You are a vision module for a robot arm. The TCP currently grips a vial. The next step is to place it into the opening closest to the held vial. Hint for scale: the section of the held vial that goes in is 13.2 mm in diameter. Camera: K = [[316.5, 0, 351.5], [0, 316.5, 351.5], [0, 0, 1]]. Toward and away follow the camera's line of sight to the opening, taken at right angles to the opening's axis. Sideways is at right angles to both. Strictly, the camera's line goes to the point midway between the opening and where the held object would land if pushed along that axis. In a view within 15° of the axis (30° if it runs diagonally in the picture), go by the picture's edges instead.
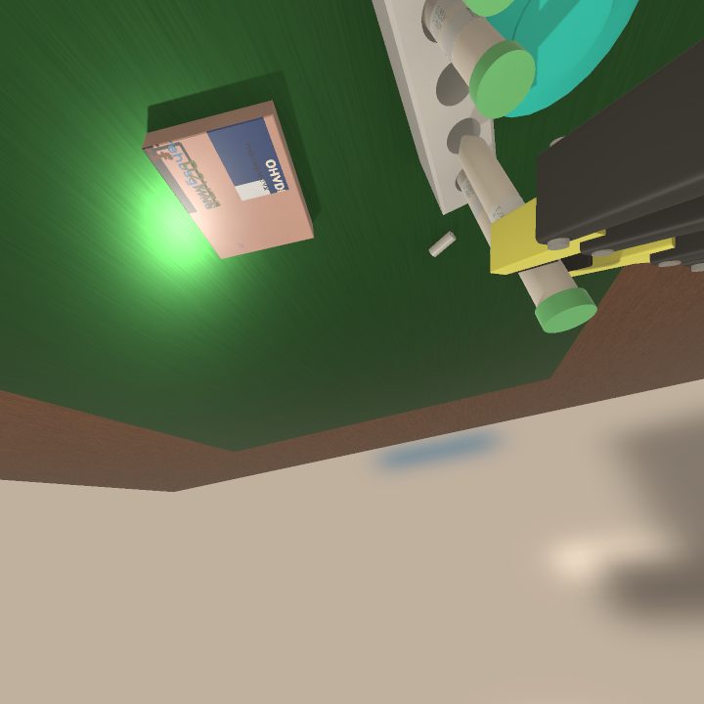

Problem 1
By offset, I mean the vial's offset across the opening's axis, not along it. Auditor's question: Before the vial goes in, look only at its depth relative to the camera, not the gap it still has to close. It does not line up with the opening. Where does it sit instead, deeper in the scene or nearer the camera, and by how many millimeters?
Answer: Nearer the camera, 1.1 mm
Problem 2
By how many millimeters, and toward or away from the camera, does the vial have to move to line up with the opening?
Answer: 1.1 mm away from the camera.
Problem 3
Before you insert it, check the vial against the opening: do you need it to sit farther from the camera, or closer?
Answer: Farther
